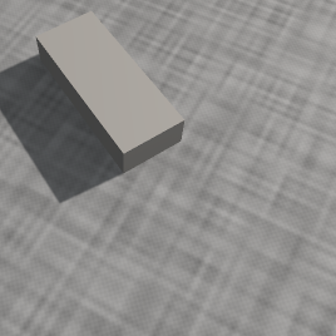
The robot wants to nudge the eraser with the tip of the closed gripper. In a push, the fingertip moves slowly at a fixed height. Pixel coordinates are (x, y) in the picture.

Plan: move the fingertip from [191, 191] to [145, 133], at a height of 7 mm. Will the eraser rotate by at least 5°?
No.
